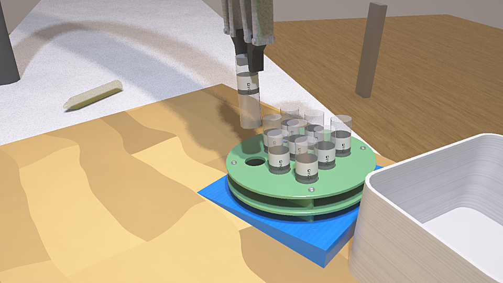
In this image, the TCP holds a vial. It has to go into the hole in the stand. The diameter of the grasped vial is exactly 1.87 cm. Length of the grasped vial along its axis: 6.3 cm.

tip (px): (251, 125)
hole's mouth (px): (255, 161)
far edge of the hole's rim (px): (254, 156)
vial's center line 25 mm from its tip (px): (249, 99)
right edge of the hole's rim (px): (265, 160)
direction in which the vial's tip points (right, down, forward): [0.07, 0.92, 0.39]
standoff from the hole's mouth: 35.8 mm
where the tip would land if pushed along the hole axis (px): (253, 161)
